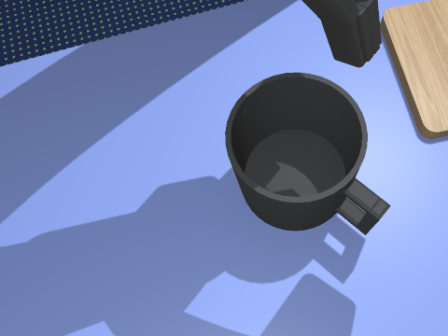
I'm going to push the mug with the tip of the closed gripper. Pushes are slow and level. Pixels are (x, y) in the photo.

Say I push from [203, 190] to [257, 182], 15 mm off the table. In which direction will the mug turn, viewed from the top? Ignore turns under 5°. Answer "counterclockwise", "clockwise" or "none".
none
